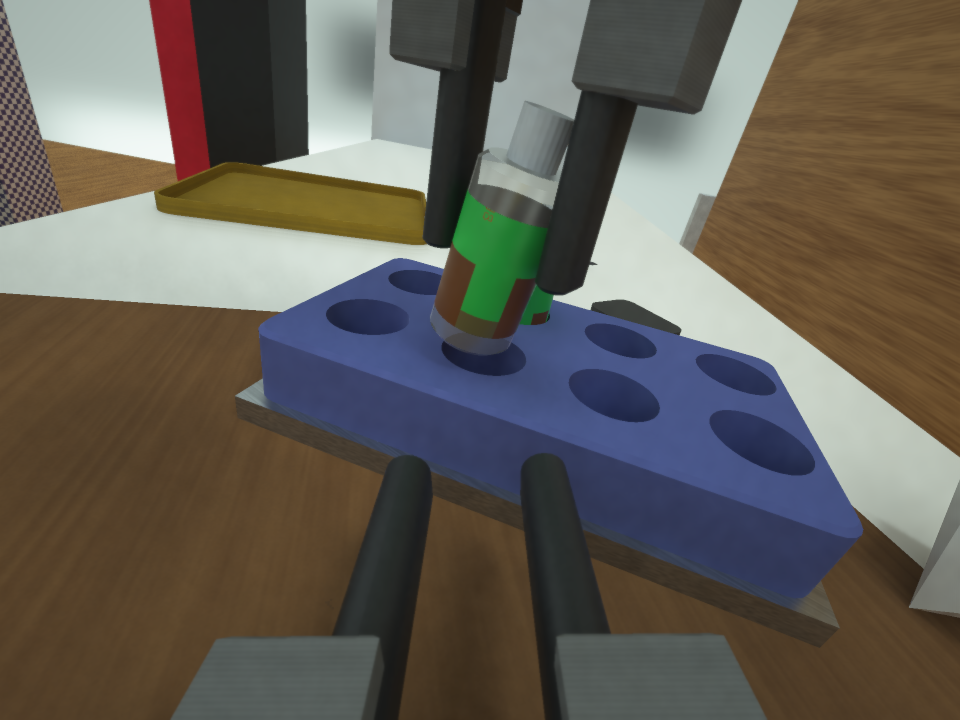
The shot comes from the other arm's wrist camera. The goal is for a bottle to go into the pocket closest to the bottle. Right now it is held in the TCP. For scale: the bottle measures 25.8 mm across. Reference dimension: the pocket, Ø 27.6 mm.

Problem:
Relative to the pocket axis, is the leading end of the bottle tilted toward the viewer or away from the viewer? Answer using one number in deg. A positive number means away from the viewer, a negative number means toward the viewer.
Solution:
5.0
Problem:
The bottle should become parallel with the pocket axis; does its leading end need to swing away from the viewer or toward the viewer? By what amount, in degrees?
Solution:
Toward, 5.0 degrees
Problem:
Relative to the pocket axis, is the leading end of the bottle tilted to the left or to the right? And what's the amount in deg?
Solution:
Left, 8.7 degrees
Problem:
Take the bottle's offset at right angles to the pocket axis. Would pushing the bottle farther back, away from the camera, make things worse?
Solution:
No
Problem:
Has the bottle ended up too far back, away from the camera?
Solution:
No
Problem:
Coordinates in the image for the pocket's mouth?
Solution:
[484, 352]
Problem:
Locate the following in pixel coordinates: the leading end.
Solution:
[469, 333]
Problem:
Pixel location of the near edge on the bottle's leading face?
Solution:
[464, 352]
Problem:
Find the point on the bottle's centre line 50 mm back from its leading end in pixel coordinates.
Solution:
[529, 168]
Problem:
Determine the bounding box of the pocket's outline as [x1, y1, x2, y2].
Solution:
[441, 332, 525, 375]
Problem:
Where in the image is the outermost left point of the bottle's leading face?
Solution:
[435, 321]
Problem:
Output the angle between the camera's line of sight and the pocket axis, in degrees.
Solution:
61.6 degrees
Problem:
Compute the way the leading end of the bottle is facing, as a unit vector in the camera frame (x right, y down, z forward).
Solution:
[-0.31, 0.77, 0.56]
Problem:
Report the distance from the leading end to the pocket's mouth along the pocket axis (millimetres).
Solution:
7 mm
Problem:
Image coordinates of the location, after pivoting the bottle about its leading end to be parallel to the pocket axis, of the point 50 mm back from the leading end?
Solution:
[500, 157]
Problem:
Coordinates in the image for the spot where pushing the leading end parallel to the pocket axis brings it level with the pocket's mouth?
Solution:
[465, 353]
